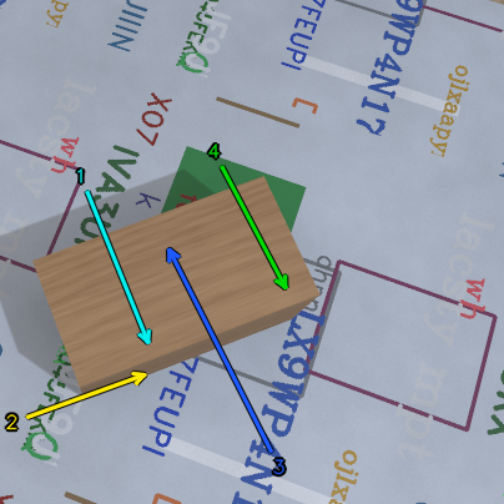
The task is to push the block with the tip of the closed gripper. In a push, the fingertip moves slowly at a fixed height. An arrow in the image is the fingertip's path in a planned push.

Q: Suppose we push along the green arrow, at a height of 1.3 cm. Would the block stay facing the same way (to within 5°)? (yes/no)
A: no
